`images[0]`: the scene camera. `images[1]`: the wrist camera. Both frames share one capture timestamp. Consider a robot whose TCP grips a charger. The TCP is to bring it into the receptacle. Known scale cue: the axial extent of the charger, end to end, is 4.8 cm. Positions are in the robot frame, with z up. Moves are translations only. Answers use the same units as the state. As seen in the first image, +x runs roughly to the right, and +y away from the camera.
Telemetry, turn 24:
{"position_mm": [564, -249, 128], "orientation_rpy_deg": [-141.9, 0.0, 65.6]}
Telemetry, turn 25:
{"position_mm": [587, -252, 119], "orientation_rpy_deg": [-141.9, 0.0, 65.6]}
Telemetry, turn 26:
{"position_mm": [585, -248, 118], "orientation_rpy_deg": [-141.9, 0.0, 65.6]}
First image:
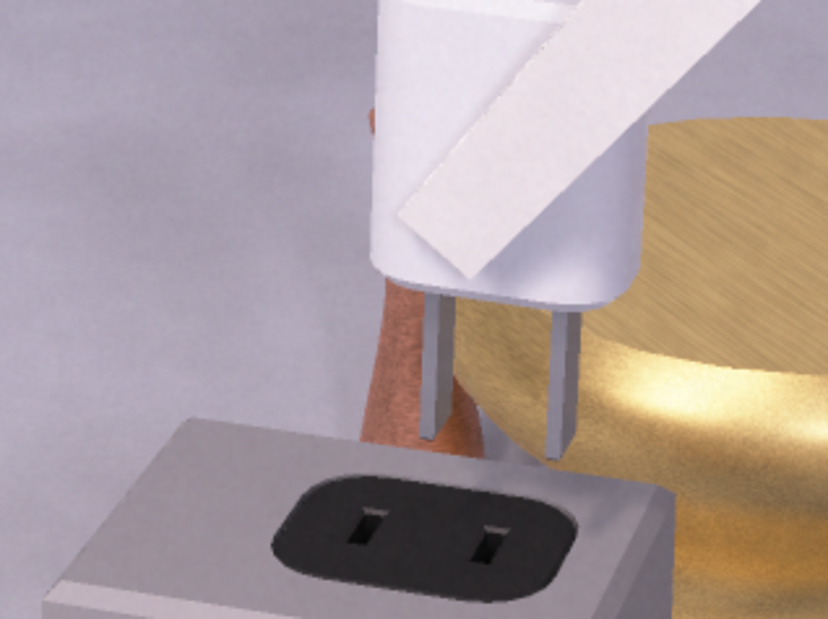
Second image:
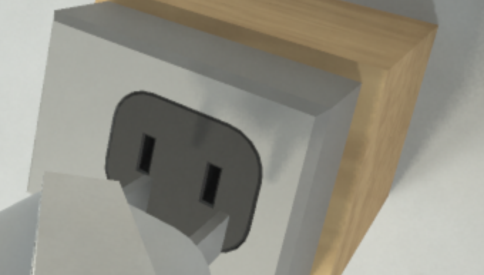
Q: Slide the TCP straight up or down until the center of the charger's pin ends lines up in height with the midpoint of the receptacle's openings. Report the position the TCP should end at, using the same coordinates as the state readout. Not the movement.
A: [585, -248, 106]
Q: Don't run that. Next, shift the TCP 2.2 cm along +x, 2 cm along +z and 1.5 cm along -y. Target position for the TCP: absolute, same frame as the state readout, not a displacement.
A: [607, -263, 138]
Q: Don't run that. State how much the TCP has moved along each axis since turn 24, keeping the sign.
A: [21, 1, -10]
